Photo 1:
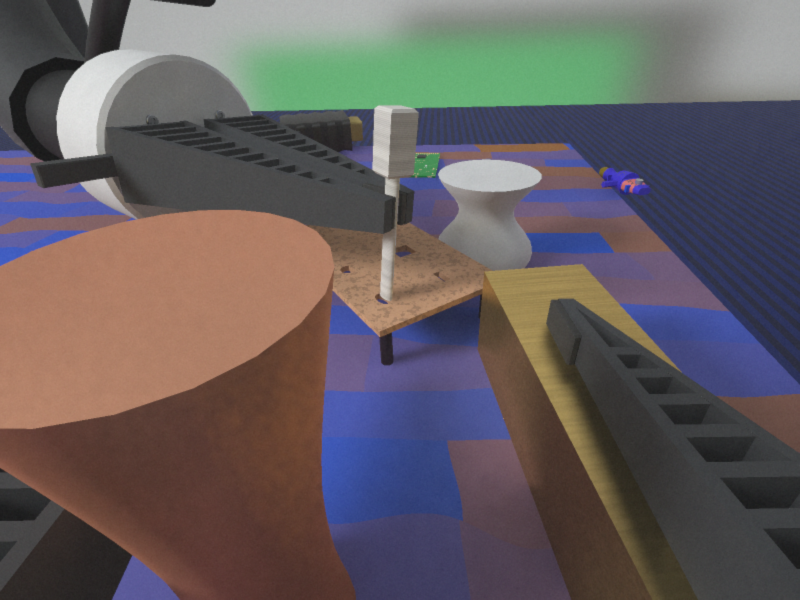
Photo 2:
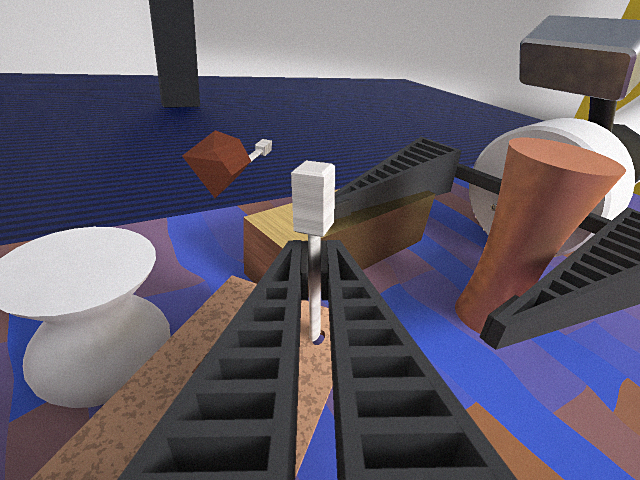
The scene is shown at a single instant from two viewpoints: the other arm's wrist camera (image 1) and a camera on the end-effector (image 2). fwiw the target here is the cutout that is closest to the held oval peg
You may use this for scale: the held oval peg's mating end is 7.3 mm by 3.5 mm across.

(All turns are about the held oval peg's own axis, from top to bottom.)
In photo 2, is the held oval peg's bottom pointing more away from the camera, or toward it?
away
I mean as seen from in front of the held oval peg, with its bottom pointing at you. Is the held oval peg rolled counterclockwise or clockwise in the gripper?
counterclockwise
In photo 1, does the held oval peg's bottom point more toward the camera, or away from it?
away
